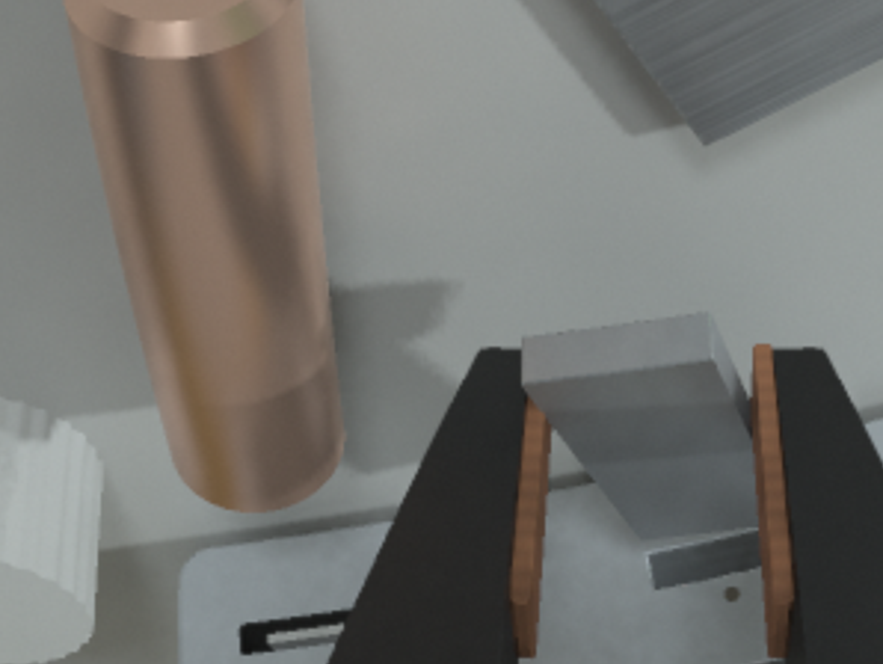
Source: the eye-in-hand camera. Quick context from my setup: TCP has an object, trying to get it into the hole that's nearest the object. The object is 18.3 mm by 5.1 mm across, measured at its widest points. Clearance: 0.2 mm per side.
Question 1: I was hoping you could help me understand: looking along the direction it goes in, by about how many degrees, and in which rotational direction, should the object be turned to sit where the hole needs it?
9° counterclockwise
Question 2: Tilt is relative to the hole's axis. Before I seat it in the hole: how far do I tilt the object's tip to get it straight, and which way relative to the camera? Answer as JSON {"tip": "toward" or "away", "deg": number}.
{"tip": "toward", "deg": 9}
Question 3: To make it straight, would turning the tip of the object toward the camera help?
Yes
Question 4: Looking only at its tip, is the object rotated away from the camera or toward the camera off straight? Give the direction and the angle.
Away from the camera, 9°
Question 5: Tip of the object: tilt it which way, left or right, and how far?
7° to the left
